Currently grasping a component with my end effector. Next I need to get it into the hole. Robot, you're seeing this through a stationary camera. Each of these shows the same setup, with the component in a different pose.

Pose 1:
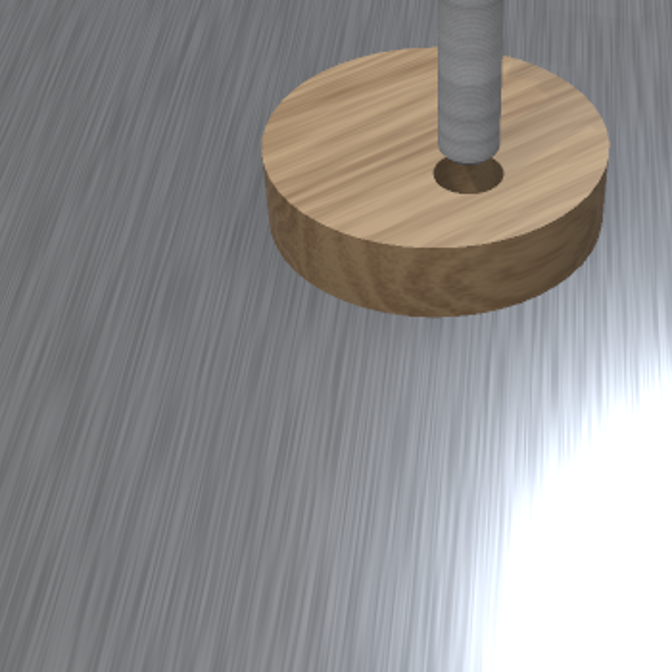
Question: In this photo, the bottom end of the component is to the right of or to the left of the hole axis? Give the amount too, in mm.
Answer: 0.0 mm
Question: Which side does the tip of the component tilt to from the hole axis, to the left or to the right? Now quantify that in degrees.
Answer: 0.0 degrees
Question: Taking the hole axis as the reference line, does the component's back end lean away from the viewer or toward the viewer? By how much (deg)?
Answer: 0.0 degrees
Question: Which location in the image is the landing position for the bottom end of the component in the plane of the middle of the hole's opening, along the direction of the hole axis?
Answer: [468, 173]

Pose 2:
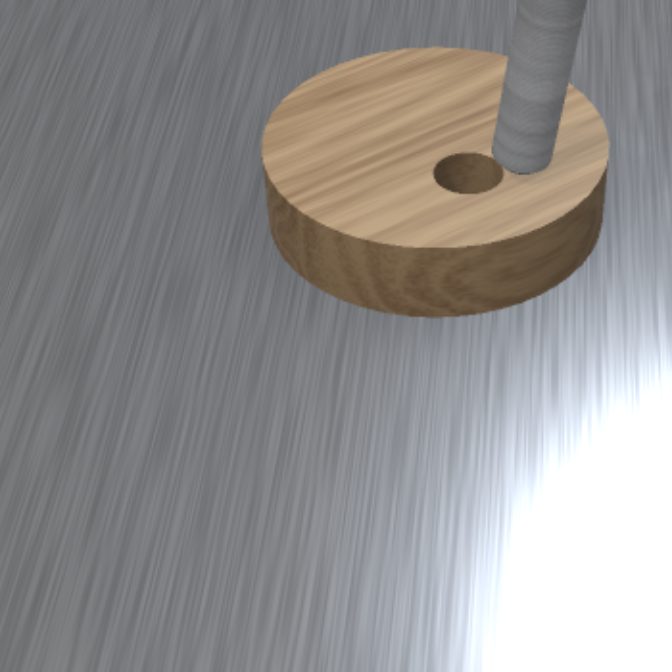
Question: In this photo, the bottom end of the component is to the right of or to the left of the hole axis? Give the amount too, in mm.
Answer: 11.6 mm right
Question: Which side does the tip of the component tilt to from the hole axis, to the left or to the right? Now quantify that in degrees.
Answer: 7.1 degrees left
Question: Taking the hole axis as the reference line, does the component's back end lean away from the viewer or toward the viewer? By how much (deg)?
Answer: 4.4 degrees toward
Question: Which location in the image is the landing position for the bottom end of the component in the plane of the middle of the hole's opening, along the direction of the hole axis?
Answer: [519, 171]

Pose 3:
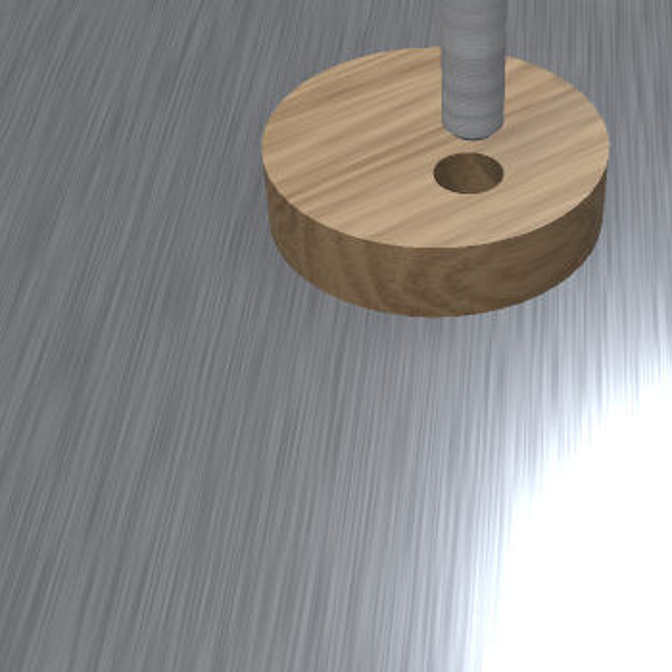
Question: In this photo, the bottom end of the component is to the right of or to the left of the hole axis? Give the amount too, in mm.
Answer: 0.8 mm right
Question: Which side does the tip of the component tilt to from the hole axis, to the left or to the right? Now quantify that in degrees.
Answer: 0.4 degrees right
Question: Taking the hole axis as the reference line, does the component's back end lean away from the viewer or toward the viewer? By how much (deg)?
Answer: 0.0 degrees
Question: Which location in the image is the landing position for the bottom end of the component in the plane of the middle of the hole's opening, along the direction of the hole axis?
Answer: [471, 172]

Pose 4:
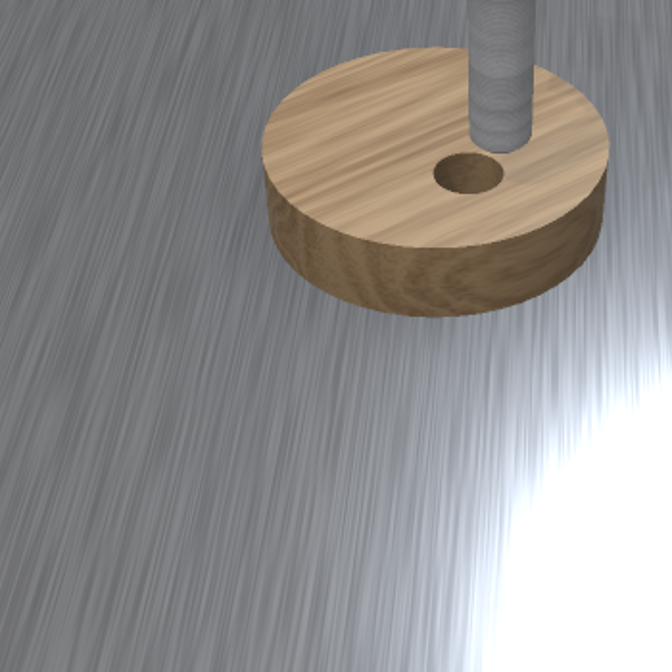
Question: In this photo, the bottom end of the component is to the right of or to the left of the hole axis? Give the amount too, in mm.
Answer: 6.9 mm right
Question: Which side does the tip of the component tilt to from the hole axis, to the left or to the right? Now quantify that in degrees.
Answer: 1.1 degrees right
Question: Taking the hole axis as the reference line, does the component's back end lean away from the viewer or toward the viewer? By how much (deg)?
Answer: 5.1 degrees toward
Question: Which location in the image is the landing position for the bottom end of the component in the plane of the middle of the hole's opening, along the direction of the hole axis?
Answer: [498, 184]

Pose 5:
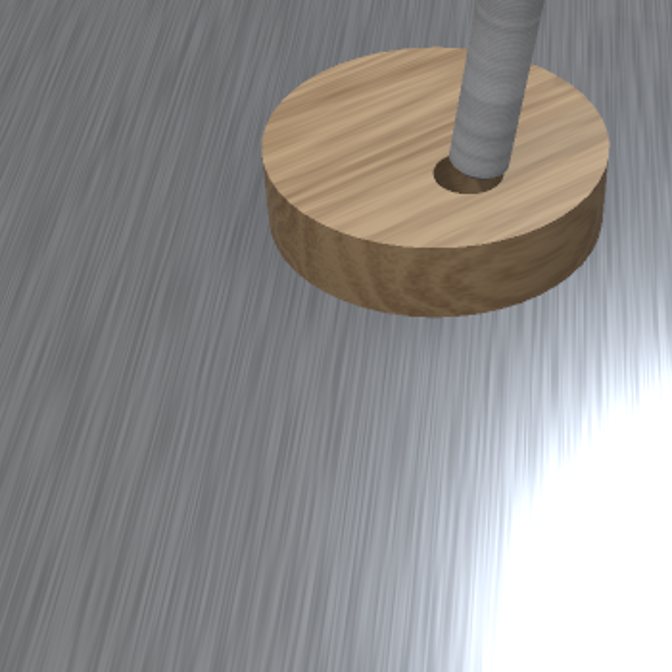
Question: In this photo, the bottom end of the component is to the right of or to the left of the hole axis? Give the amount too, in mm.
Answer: 2.1 mm right
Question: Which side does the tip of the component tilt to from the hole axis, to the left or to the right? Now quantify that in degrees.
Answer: 8.4 degrees left
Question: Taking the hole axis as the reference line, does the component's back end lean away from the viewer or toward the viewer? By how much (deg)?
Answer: 1.4 degrees toward
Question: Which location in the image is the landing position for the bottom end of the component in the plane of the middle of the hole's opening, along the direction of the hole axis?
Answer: [477, 173]

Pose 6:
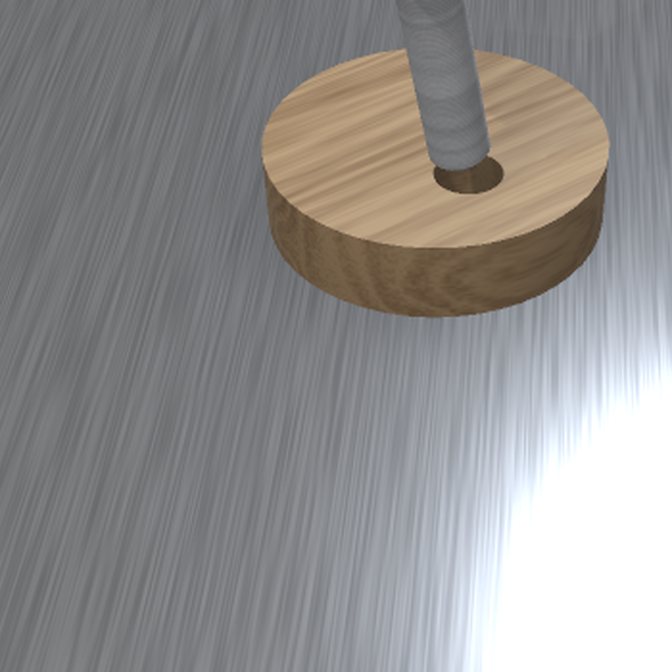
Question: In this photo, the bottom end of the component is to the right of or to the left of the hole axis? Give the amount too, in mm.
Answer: 1.8 mm left
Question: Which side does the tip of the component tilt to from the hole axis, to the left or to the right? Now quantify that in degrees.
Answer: 9.2 degrees right
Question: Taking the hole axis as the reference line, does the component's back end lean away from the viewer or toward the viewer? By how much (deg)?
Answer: 5.7 degrees toward
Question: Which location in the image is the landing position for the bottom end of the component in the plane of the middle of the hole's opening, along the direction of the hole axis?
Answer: [460, 184]

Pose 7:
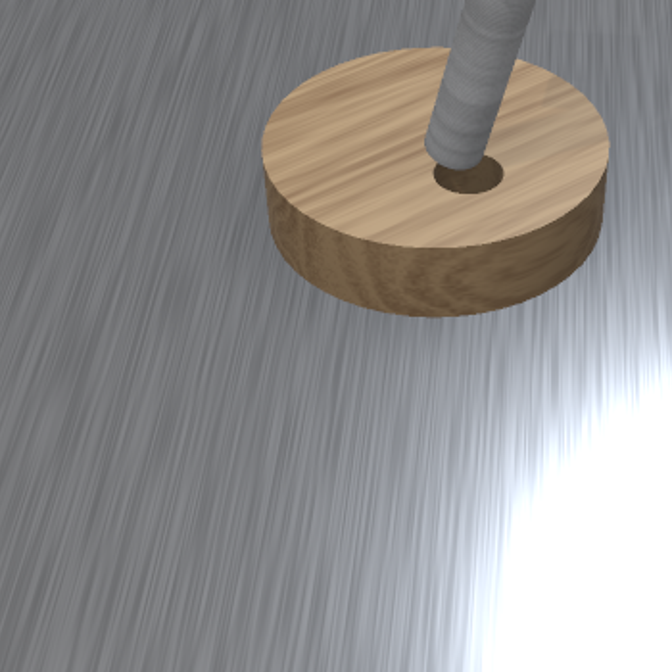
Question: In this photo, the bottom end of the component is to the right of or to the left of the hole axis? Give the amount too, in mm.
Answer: 3.8 mm left
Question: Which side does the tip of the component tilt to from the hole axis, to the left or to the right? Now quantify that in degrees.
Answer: 13.0 degrees left
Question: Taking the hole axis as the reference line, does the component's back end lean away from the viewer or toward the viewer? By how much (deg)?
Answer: 10.2 degrees toward
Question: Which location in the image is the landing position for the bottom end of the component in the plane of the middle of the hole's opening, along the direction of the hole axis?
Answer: [451, 163]

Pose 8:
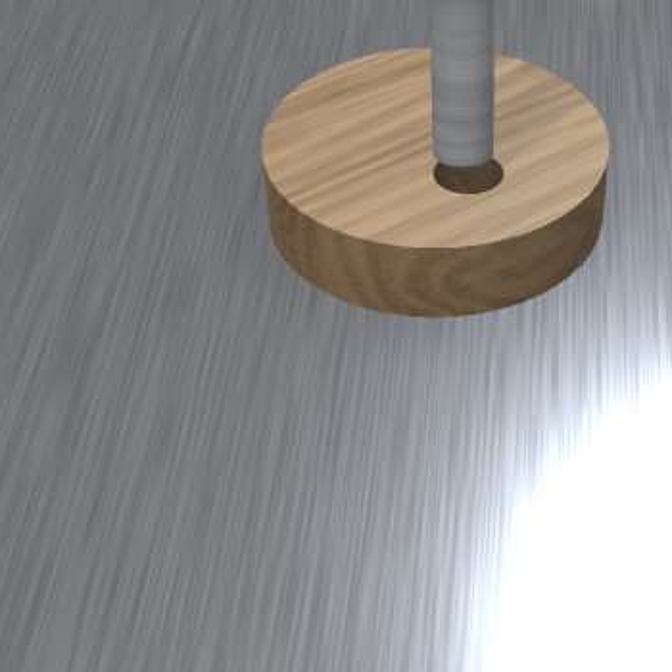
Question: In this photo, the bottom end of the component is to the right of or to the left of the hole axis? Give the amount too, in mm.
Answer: 1.2 mm left
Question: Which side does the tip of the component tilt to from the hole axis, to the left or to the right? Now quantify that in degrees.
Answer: 1.0 degrees right
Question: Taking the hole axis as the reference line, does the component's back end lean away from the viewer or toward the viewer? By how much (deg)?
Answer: 8.9 degrees away
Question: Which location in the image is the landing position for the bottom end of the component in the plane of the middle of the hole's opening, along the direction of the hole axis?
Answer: [463, 169]
